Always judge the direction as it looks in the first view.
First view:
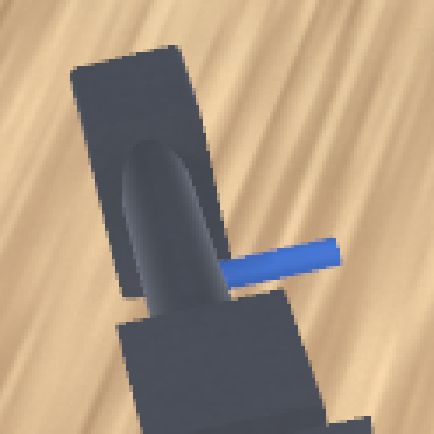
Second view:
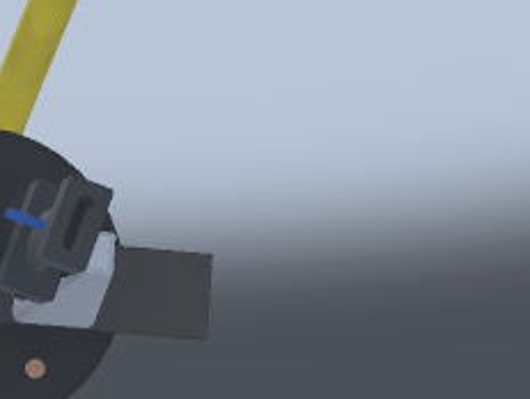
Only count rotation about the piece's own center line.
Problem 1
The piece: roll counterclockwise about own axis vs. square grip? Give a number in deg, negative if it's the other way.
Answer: +16
